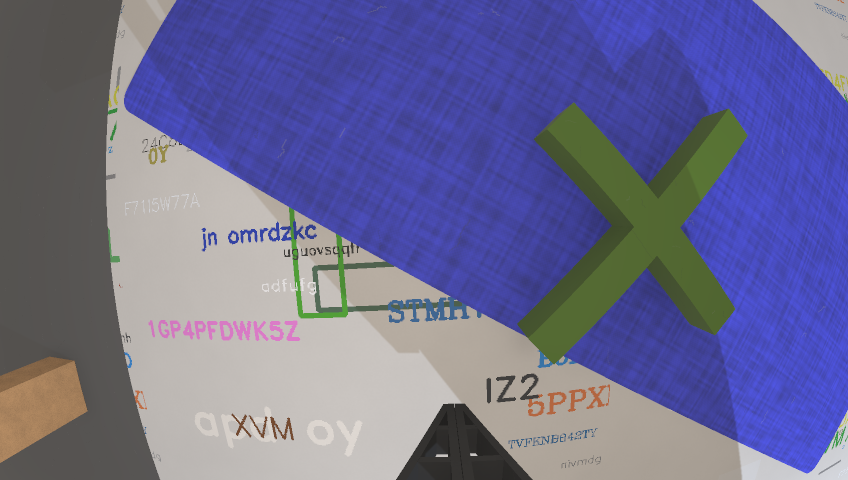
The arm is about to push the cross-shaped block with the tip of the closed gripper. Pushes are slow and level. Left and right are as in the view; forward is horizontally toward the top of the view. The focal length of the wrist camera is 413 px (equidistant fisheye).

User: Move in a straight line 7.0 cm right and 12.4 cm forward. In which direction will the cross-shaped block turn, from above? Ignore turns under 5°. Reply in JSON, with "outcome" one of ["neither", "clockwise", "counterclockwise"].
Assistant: {"outcome": "clockwise"}

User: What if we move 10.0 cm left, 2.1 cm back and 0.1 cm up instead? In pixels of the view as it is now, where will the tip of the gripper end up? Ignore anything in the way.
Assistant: (211, 440)
